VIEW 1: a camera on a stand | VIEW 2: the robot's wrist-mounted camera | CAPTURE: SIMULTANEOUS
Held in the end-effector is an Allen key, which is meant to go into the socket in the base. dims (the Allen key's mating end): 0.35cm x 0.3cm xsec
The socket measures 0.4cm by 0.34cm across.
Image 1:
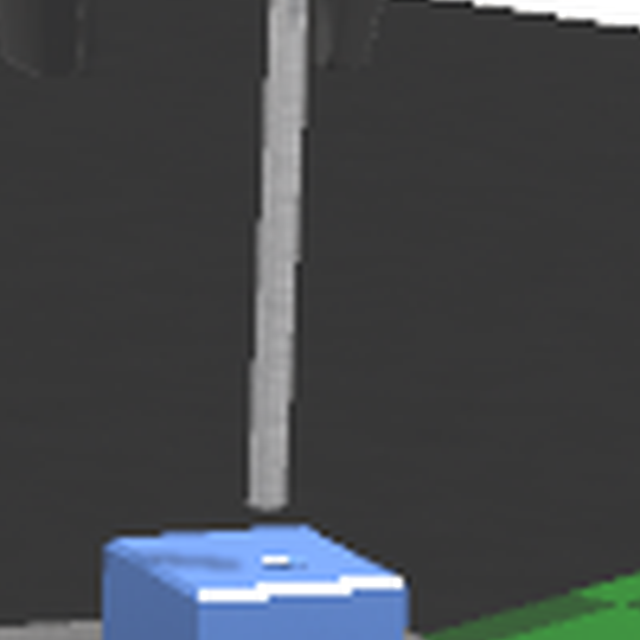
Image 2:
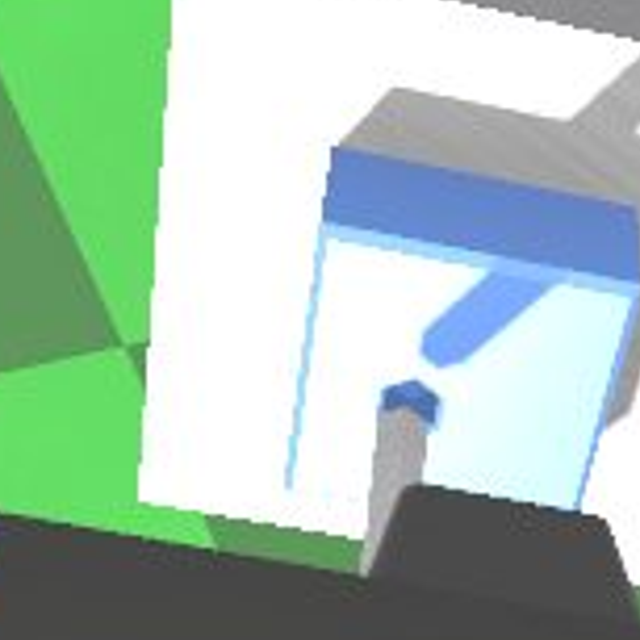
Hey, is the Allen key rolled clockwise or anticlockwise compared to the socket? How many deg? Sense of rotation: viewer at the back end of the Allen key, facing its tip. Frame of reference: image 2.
0.0°

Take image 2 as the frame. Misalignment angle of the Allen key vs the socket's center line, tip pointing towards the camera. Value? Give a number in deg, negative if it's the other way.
0.0

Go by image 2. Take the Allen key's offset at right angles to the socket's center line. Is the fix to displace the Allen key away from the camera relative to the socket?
Yes

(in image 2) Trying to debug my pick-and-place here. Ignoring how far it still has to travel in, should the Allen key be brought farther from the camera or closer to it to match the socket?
Farther
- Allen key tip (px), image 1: [266, 505]
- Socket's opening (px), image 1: [282, 564]
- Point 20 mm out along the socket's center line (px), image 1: [293, 338]
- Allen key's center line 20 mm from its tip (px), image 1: [276, 277]
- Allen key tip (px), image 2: [401, 428]
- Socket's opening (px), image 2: [410, 409]
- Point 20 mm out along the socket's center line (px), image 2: [394, 607]
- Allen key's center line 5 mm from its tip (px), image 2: [397, 476]
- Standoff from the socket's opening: 6 mm
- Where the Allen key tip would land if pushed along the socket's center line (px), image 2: [405, 379]
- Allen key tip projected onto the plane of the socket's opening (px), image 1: [263, 567]
